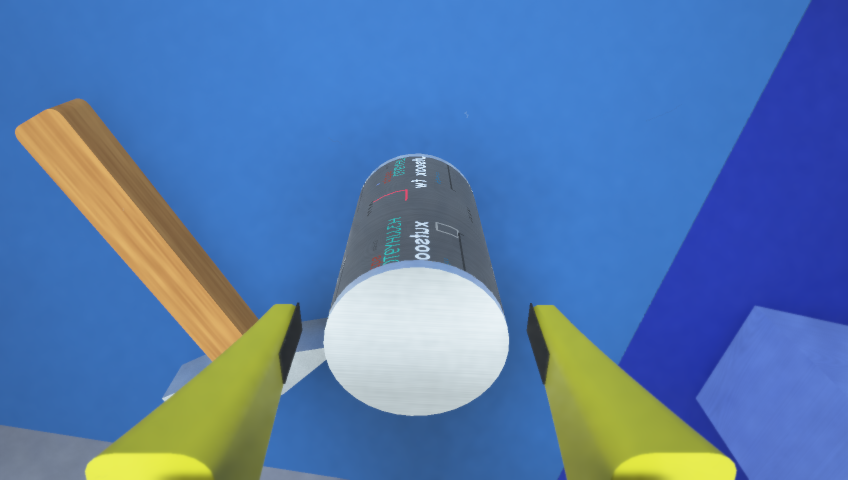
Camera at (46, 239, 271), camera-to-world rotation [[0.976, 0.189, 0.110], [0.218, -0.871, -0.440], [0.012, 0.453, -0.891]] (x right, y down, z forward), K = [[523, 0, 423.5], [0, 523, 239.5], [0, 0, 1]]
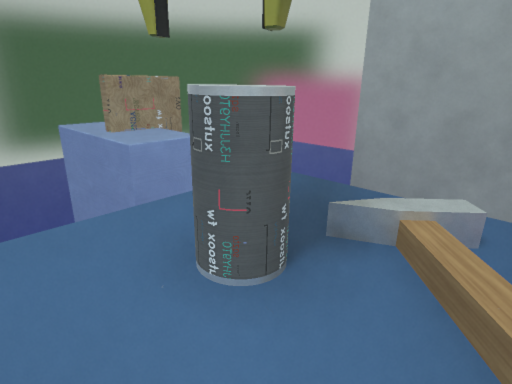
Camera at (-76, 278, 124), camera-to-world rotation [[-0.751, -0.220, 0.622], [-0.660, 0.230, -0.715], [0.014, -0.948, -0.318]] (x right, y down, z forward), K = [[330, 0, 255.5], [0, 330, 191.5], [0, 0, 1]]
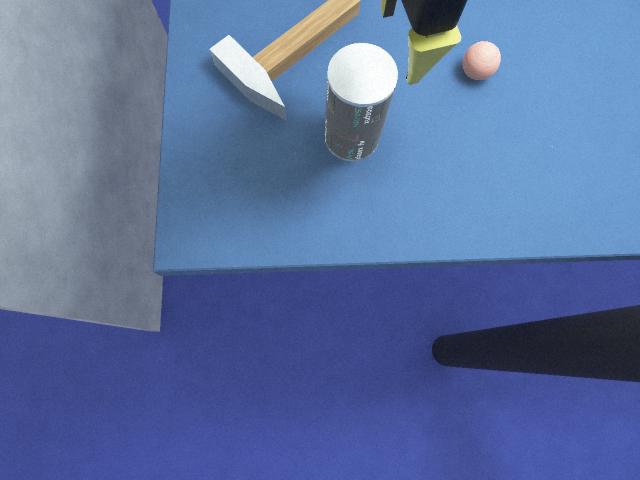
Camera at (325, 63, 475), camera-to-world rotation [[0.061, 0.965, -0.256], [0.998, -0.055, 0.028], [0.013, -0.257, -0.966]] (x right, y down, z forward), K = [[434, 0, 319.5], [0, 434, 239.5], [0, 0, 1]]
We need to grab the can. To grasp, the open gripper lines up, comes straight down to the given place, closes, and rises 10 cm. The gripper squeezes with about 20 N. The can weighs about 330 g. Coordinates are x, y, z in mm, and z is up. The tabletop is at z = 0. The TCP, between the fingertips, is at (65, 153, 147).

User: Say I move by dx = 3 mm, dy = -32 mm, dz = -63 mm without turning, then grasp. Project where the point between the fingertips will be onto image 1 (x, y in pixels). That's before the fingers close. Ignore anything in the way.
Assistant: (407, 291)

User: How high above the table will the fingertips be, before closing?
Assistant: 84 mm

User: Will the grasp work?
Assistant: No.

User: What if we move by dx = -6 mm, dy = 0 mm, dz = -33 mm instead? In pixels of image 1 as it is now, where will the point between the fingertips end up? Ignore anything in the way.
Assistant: (397, 256)

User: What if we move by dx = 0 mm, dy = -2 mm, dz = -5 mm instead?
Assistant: (413, 311)

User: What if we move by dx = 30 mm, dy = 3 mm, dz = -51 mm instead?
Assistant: (495, 245)

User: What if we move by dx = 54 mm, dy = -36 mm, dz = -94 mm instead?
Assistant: (507, 283)
